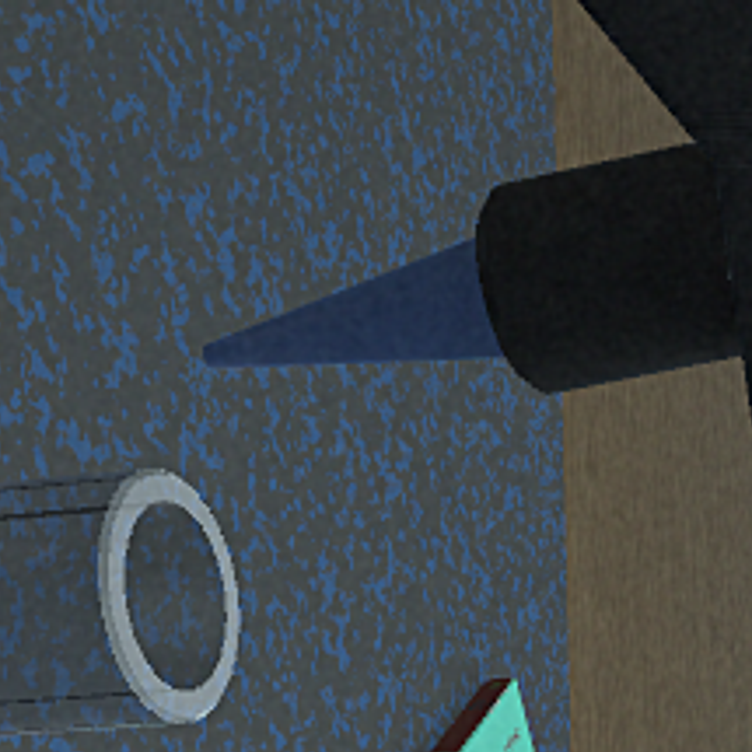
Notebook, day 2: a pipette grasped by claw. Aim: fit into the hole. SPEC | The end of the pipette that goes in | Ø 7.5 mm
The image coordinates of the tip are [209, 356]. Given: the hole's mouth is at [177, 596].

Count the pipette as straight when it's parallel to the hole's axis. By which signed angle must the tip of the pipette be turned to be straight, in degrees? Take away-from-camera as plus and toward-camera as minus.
+2°
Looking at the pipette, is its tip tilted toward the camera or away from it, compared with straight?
toward
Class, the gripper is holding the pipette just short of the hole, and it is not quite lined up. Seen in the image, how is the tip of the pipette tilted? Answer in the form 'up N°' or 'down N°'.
down 5°
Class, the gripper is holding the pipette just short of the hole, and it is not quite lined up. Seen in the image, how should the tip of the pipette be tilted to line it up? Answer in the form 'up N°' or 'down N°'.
up 5°
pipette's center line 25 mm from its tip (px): [599, 275]
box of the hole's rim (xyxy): [124, 501, 226, 690]
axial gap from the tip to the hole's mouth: 4 mm
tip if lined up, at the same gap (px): [238, 591]
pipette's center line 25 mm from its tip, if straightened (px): [602, 315]
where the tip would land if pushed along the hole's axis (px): [146, 363]
